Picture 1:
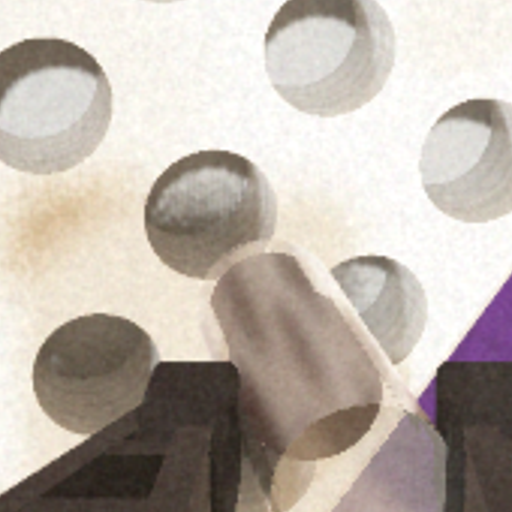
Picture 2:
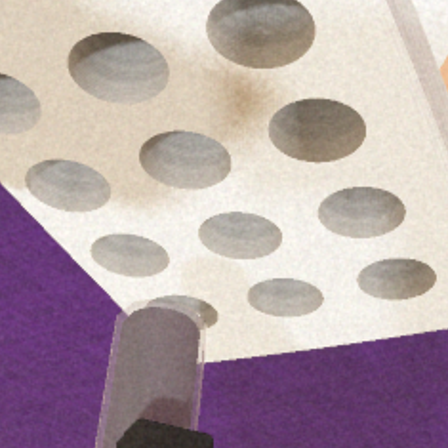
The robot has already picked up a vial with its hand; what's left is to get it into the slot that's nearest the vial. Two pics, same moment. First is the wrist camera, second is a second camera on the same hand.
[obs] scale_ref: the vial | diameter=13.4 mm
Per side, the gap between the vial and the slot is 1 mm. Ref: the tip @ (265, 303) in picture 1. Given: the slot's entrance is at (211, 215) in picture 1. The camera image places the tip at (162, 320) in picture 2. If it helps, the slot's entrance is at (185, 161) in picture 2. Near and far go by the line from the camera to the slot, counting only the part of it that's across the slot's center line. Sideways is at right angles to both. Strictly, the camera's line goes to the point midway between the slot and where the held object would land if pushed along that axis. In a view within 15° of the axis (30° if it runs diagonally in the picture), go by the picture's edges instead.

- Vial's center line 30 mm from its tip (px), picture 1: (334, 435)
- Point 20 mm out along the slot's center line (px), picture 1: (244, 270)
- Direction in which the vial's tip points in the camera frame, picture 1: [-0.22, -0.36, 0.91]
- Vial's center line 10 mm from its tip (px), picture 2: (154, 381)
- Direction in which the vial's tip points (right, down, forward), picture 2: [0.13, -0.73, 0.67]
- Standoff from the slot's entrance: 29.8 mm
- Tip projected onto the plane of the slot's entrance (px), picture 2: (184, 161)
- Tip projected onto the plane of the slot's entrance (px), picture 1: (212, 216)
